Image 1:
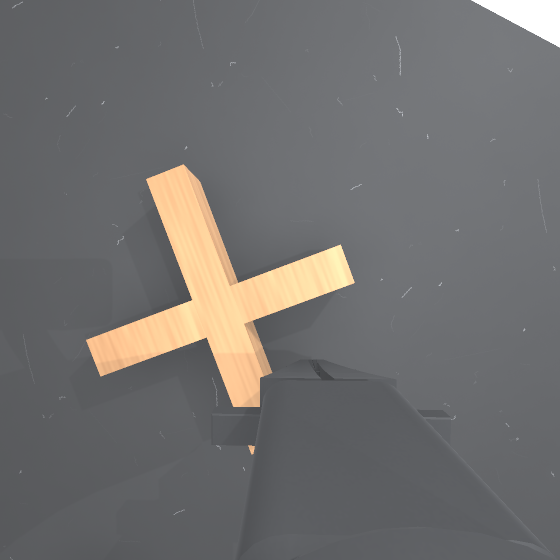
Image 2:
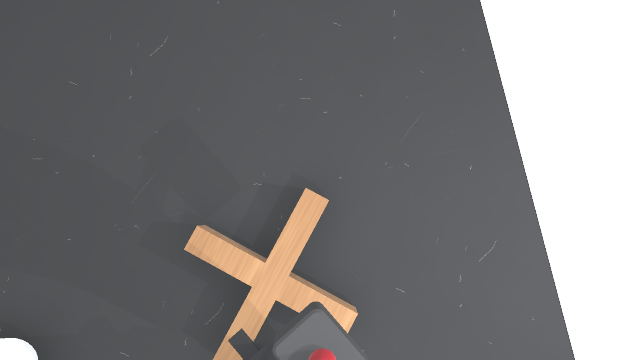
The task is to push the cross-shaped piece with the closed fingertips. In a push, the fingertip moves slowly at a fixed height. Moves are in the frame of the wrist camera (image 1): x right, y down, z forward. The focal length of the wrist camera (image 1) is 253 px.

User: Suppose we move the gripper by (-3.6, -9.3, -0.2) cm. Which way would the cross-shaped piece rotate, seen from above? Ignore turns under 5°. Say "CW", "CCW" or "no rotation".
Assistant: CCW

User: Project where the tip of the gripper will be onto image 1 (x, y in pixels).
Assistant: (255, 218)

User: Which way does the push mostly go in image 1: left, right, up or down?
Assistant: up
